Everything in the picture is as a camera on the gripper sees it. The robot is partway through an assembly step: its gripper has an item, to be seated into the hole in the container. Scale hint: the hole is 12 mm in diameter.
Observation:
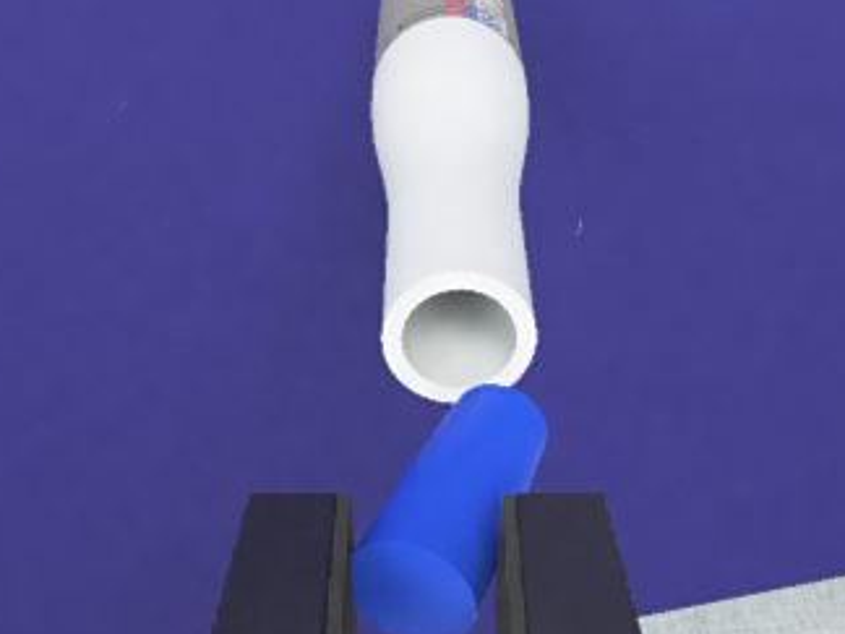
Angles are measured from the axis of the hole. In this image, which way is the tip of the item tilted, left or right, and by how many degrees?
Right, 20 degrees
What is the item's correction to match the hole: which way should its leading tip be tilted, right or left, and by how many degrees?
Left, 20 degrees
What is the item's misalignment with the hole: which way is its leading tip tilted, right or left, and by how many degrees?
Right, 20 degrees
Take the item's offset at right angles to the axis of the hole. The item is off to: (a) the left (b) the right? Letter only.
b
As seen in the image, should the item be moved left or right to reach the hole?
Left
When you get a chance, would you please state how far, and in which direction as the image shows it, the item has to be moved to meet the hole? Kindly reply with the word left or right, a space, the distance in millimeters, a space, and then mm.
left 4 mm
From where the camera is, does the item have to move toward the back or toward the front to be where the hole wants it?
front
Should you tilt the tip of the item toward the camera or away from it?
toward
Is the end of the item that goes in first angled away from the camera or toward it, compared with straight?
away
